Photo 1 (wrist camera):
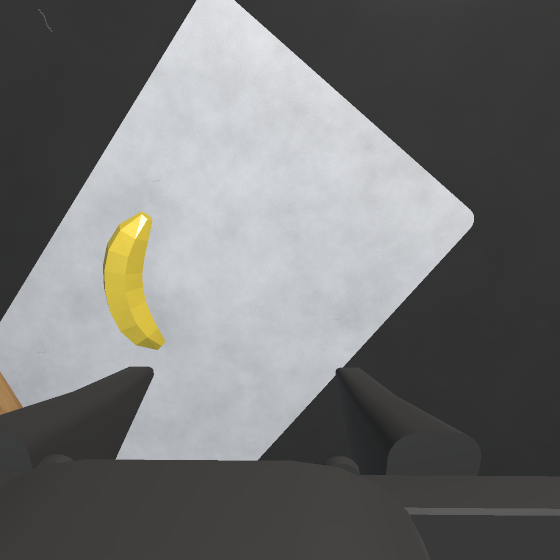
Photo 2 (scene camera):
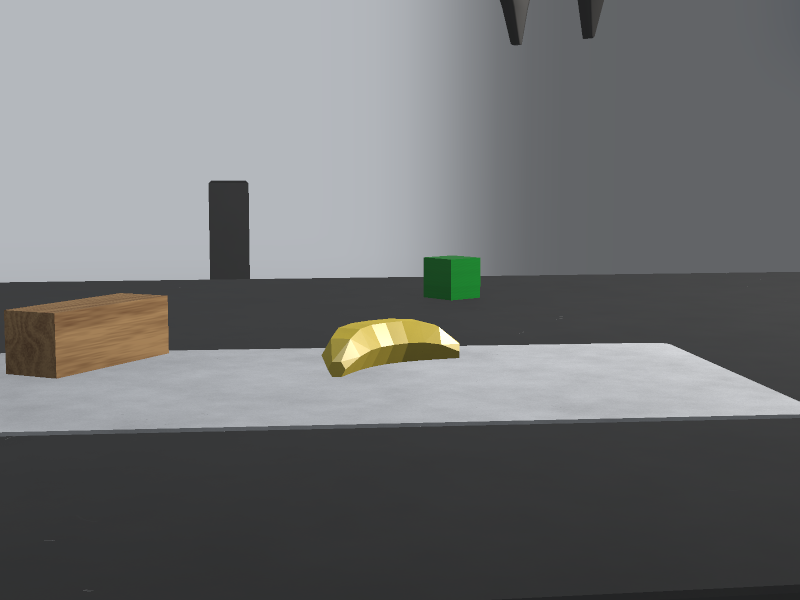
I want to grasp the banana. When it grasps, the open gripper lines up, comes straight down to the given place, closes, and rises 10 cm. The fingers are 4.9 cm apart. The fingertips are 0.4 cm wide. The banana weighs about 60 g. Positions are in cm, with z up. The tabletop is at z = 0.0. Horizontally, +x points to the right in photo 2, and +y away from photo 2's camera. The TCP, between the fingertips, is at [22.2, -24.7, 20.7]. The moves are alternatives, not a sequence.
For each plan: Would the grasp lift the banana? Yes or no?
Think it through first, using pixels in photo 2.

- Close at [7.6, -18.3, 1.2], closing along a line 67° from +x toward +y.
Open fingertips: [302, 350] and [335, 340]
Their height above the table: 1.2 cm
Way in: clear.
Between the pads: nothing. They close 1.1 cm to the side of it.
Answer: No

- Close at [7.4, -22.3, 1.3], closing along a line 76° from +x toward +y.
Open fingertips: [300, 358] and [323, 347]
Their height above the table: 1.3 cm
Way in: clear.
Between the pads: nothing. They close 0.1 cm to the side of it.
Answer: No
